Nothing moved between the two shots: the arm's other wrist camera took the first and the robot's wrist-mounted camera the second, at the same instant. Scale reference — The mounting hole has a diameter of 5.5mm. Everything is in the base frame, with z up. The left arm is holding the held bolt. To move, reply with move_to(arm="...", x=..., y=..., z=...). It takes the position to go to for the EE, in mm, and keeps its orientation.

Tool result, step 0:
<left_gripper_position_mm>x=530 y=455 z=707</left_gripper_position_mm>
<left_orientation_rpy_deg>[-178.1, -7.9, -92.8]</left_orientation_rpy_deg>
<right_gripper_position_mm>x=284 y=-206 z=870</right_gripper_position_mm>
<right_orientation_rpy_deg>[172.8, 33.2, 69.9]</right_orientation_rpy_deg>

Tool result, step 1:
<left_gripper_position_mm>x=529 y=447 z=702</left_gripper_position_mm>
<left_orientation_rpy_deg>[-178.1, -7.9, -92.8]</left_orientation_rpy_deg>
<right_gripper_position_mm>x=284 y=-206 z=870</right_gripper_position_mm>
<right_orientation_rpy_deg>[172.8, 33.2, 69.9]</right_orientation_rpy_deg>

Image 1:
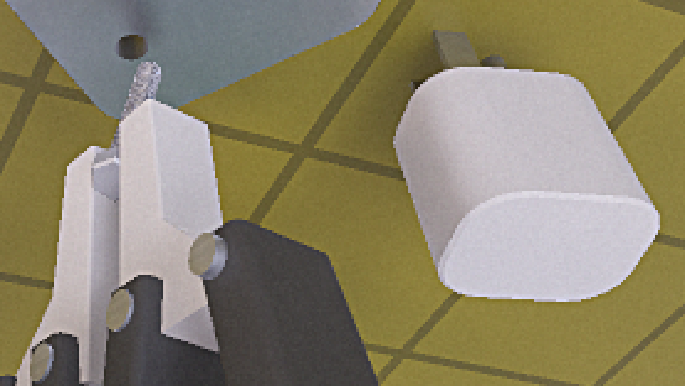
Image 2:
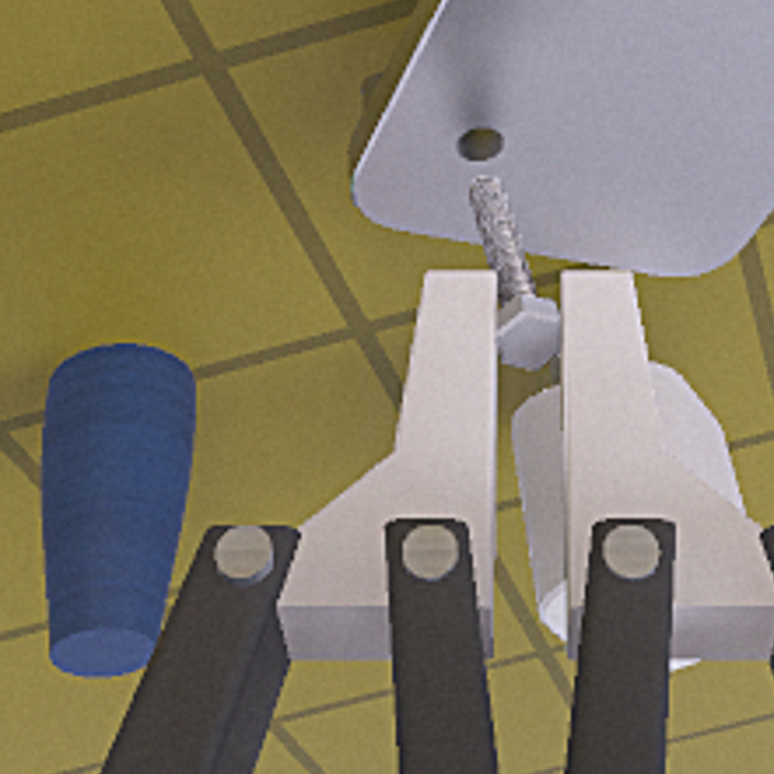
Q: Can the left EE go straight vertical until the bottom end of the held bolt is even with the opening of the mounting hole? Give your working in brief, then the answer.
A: Now at x=529 y=447 z=702
Move by x=0 y=0 z=-4
x: 529 + 0 = 529
y: 447 + 0 = 447
z: 702 - 4 = 698
Final answer: move_to(arm="left", x=529, y=447, z=698)

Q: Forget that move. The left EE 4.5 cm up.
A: move_to(arm="left", x=529, y=447, z=747)

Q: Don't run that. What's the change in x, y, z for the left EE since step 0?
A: x=-1 y=-8 z=-5
